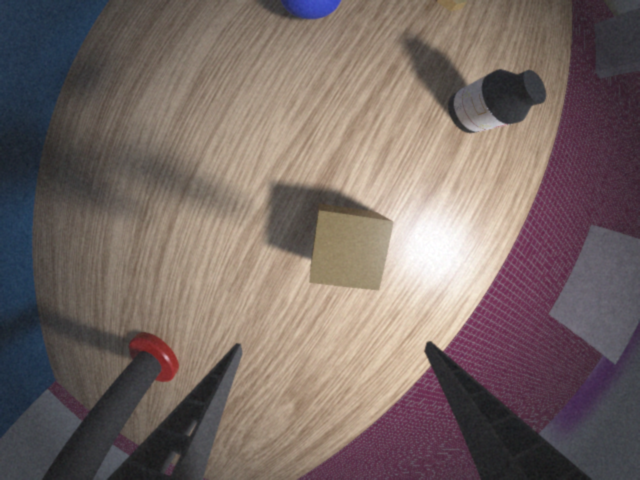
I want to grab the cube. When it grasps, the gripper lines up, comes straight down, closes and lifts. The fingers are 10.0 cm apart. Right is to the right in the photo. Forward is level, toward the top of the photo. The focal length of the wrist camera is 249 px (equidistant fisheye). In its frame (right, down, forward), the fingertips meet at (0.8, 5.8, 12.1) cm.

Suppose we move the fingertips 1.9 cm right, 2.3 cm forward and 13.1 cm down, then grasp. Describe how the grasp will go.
It's held firmly, and lifts cleanly.
